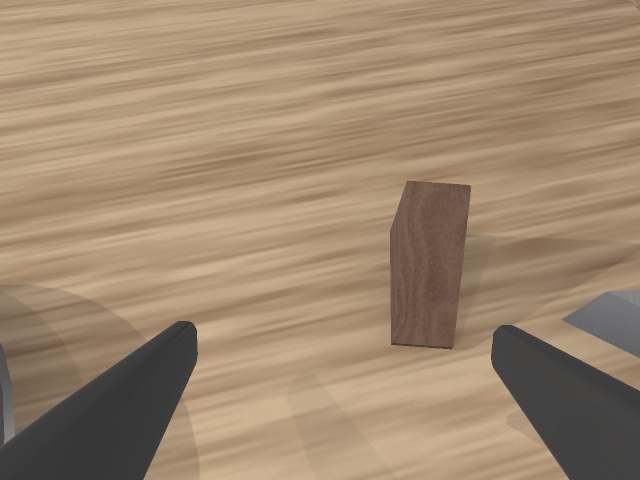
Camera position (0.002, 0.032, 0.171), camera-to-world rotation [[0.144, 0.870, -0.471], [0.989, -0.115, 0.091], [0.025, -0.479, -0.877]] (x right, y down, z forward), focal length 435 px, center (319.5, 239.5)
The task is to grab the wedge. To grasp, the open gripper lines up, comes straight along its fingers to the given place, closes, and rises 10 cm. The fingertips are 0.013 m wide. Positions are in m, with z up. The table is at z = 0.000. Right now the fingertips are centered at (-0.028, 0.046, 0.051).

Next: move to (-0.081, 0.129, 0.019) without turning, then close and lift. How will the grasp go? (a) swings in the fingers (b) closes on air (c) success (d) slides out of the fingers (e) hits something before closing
e

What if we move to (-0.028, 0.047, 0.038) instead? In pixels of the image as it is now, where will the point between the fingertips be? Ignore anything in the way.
(345, 355)

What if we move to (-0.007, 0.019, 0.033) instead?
(260, 446)

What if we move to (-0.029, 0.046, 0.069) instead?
(351, 323)
